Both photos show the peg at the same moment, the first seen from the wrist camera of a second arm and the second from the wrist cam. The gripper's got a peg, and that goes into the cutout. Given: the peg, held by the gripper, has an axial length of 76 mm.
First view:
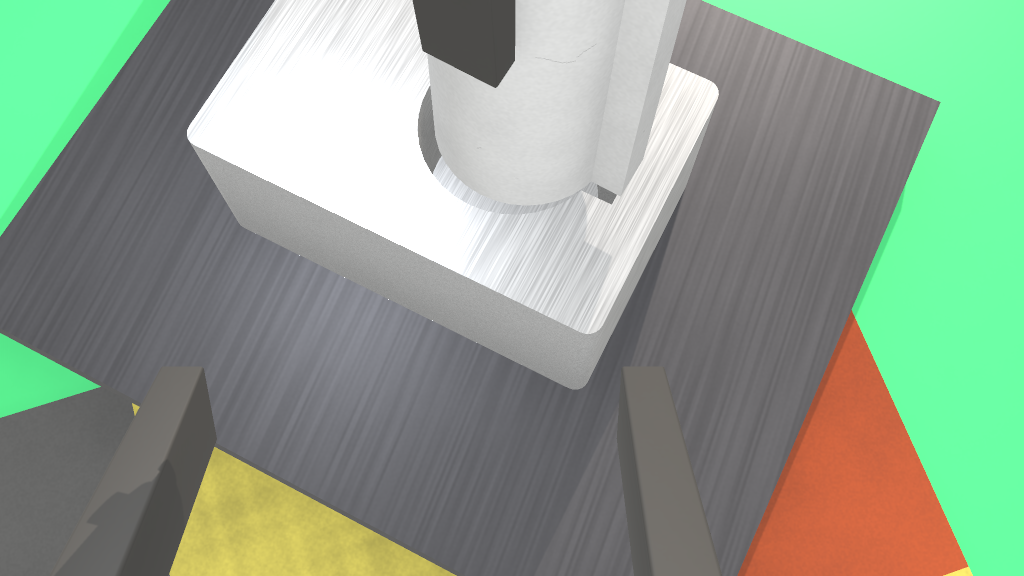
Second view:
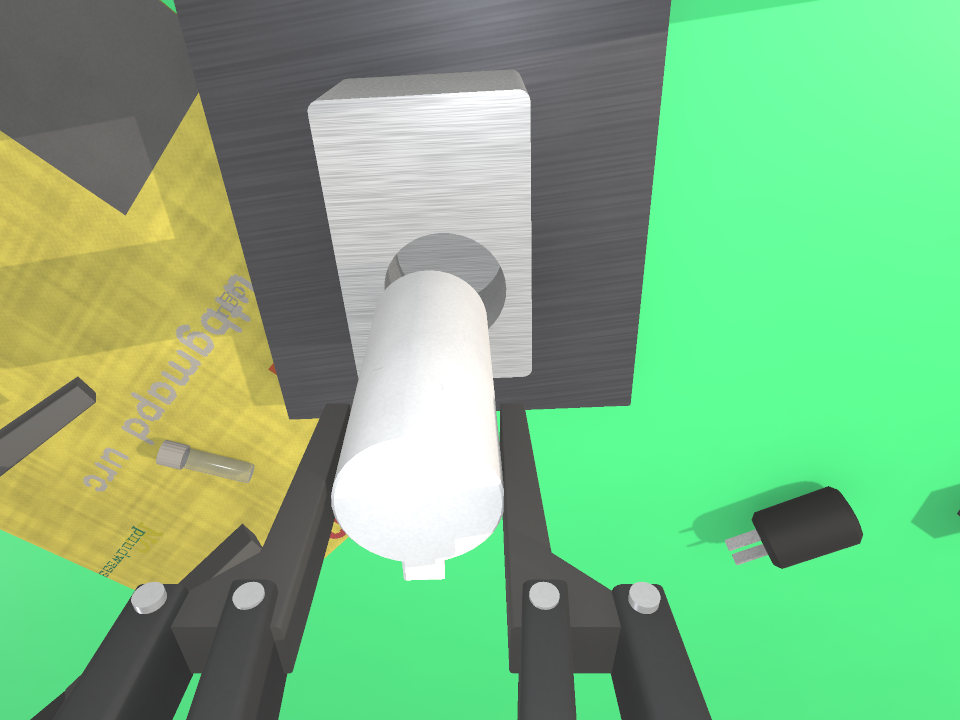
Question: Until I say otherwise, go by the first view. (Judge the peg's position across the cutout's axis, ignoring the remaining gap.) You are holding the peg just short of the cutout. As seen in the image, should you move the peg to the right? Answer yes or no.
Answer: No
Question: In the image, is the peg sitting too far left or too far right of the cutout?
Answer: Right
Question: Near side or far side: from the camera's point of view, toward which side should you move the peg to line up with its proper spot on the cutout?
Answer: Far side
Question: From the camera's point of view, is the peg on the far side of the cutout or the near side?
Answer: The near side
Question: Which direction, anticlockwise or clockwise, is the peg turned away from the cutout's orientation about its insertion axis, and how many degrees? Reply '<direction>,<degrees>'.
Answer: clockwise,3
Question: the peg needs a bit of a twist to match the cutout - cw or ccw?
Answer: ccw
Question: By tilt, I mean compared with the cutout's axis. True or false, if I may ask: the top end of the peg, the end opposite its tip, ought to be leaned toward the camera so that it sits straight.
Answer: True
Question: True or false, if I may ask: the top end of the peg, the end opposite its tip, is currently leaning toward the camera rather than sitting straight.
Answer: False
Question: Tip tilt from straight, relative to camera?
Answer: 2° toward the camera.
